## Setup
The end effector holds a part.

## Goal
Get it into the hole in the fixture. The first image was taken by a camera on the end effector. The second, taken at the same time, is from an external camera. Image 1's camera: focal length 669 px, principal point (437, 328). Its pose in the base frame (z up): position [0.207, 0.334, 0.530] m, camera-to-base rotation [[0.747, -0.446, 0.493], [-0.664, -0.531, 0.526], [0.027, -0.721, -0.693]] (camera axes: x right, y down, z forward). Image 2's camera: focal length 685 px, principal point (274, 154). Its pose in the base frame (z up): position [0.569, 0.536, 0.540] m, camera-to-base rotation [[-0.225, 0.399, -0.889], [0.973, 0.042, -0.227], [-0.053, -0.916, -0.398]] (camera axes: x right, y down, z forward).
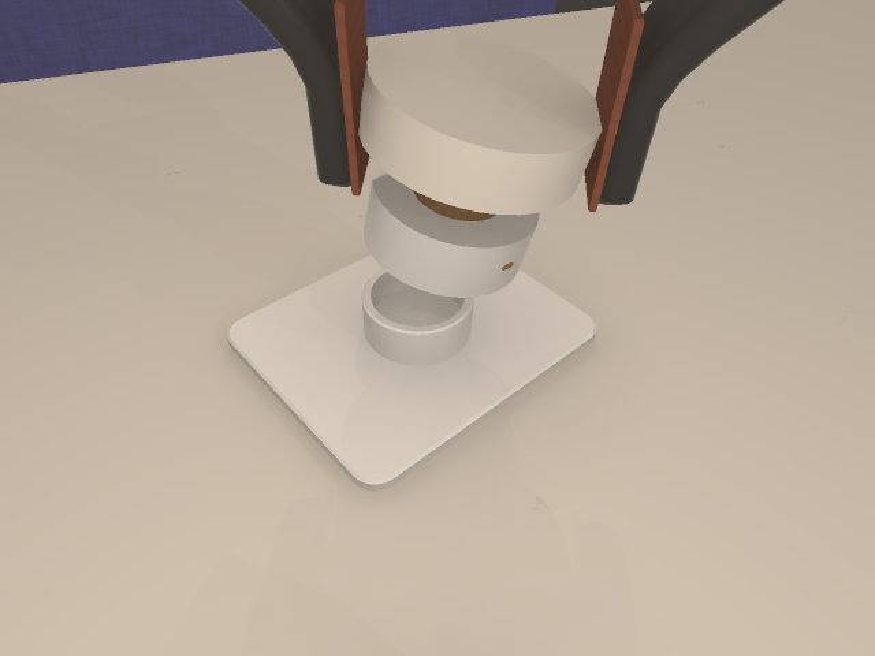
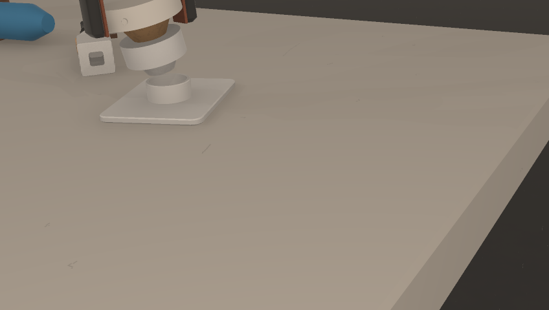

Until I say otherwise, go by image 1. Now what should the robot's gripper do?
Swing the part's top 11.0° left, pivoting on its lower end. Shift the part 3.3 mm left and 0.7 mm toward the camera. Then slide it straight in.

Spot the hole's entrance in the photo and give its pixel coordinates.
(417, 293)

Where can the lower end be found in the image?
(435, 268)

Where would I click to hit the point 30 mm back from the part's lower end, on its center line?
(476, 126)

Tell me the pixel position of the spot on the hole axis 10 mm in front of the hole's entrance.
(418, 252)

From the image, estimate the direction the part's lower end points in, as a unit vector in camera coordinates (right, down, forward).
[-0.22, 0.69, 0.69]

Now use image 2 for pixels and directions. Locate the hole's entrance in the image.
(167, 79)

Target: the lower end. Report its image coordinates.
(161, 69)

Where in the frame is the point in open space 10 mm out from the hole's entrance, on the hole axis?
(165, 59)

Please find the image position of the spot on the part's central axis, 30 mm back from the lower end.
(141, 9)

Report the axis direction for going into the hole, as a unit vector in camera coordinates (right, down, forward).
[0.05, 0.92, 0.40]

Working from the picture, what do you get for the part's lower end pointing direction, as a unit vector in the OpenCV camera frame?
[0.22, 0.85, 0.47]

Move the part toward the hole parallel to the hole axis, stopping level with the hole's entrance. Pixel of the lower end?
(162, 81)

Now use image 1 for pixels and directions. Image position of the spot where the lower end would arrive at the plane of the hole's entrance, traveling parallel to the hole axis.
(434, 291)
